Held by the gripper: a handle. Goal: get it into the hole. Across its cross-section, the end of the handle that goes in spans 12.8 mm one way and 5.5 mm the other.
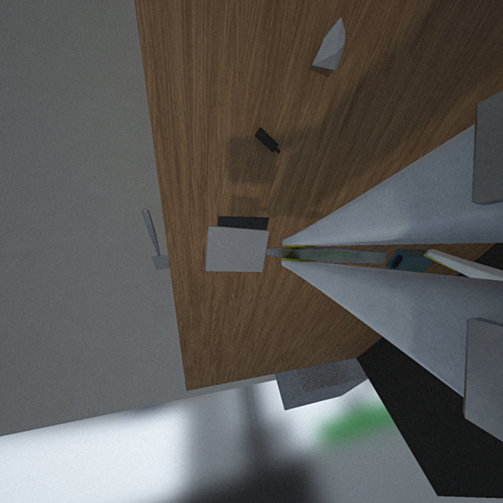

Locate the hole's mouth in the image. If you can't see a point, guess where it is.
(396, 261)
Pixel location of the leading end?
(385, 257)
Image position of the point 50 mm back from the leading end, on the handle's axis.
(336, 255)
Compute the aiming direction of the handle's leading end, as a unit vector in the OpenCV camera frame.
[0.96, 0.04, 0.28]
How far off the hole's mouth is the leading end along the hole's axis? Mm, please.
18.9 mm
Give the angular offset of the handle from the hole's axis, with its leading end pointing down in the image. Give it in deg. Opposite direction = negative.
+2
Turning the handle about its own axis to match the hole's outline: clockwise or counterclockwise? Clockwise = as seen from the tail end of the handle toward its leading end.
Clockwise
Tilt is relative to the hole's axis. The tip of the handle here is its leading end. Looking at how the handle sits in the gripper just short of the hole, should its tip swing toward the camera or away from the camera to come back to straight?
Its tip should swing 2° away from the camera.
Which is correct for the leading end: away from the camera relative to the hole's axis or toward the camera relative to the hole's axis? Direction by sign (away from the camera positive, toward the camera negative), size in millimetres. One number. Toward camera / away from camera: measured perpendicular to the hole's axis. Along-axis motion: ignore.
-4.0
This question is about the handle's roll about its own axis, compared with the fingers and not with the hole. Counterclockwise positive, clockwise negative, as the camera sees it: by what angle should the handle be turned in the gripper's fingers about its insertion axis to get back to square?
20°
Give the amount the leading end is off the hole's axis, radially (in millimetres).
5.4 mm
